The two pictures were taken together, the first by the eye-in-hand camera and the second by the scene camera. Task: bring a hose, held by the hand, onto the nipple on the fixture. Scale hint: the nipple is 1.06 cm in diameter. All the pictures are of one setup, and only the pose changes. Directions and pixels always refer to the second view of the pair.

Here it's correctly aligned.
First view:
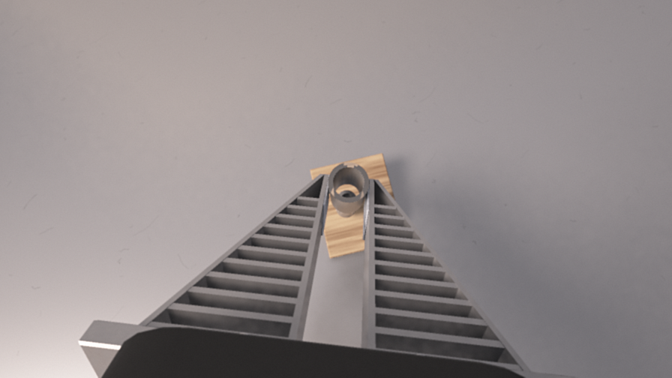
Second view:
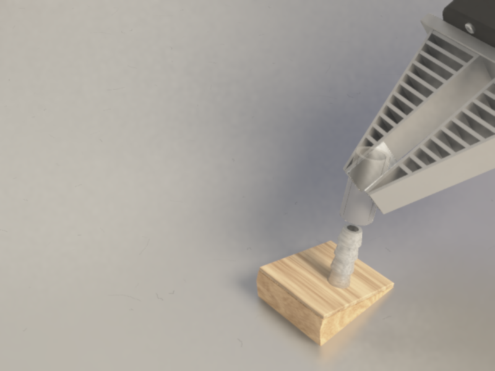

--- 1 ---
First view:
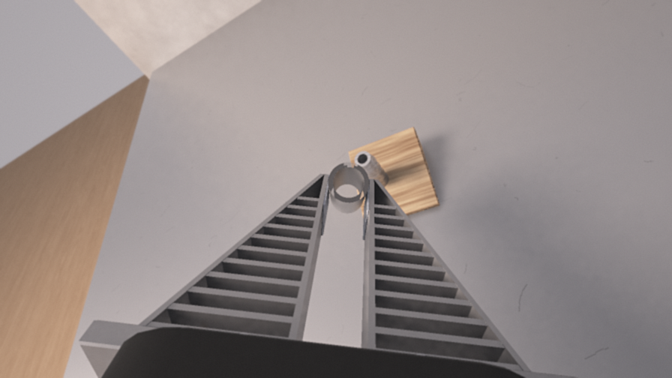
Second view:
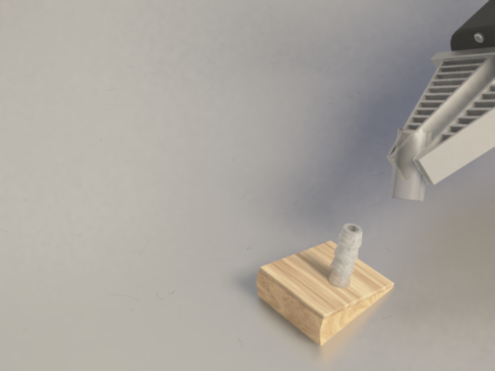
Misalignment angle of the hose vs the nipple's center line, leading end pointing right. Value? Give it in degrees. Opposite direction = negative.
8.6
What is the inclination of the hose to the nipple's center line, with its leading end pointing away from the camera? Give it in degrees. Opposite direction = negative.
-23.6
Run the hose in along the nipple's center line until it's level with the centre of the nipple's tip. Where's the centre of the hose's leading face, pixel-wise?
[398, 224]

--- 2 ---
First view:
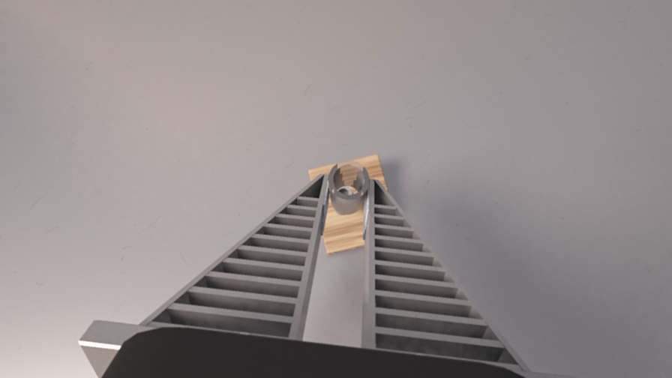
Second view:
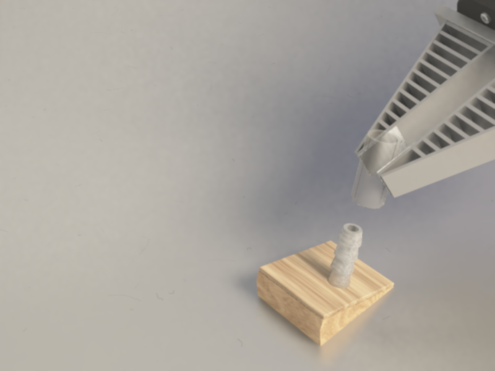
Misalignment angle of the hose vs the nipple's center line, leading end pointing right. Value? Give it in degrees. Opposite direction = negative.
0.0
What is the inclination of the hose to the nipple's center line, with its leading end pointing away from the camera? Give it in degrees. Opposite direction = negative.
0.0
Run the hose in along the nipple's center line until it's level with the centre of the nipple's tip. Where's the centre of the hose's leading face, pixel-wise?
[360, 225]

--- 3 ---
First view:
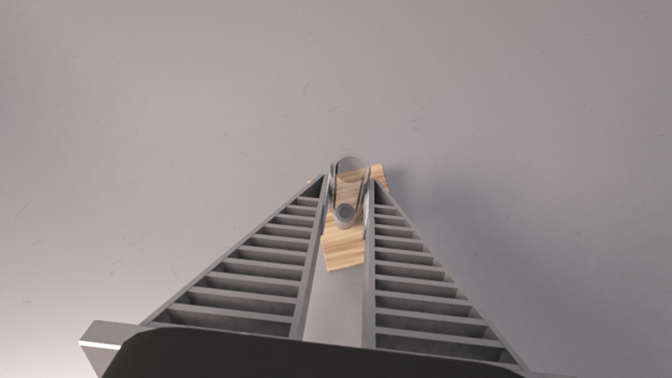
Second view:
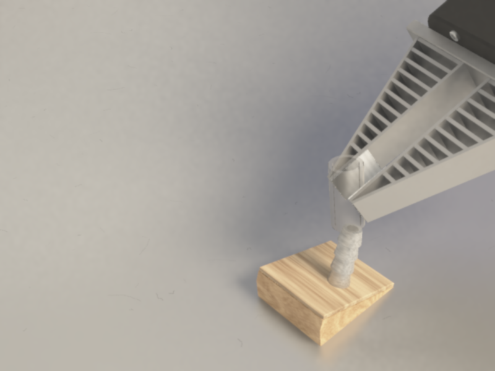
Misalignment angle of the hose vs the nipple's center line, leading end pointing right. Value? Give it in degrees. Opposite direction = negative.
13.5
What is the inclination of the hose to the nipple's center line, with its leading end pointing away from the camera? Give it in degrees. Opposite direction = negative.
9.0
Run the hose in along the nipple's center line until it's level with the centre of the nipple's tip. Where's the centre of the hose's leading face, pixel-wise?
[346, 228]

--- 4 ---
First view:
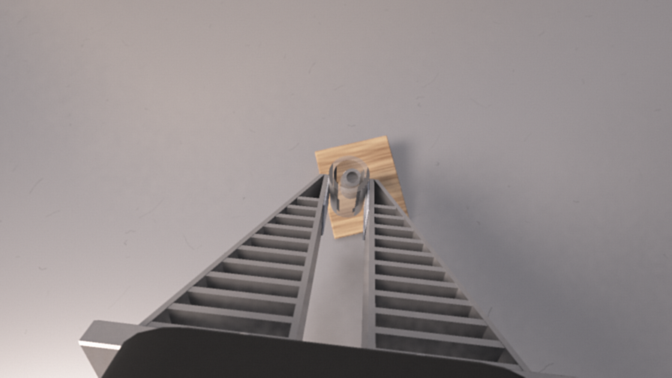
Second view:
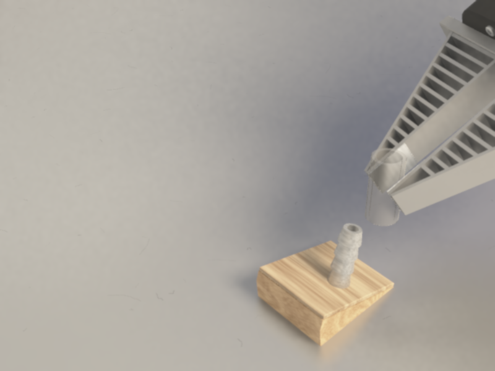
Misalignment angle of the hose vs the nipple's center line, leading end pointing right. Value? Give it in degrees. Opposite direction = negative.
7.6
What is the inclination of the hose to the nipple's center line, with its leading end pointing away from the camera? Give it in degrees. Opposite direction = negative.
6.6
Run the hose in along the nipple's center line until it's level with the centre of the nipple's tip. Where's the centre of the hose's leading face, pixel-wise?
[378, 228]

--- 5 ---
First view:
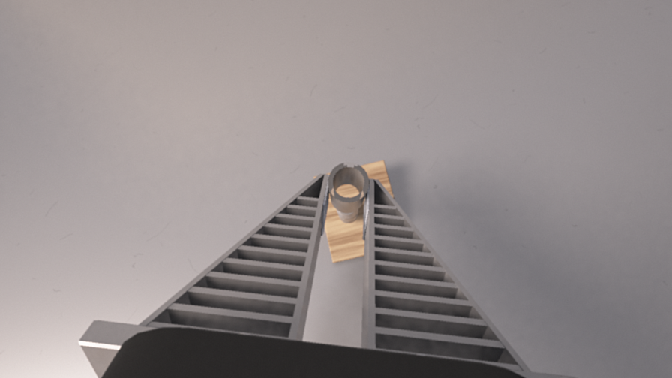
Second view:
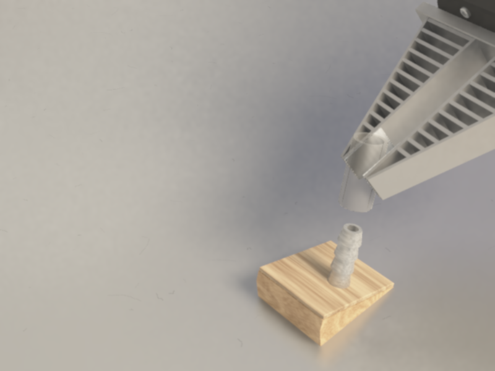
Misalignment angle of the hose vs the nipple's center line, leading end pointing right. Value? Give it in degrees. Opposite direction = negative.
1.4
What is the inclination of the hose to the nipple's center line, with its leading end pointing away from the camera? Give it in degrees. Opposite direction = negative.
-1.8
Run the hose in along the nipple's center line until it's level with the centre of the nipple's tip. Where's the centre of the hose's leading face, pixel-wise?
[348, 228]
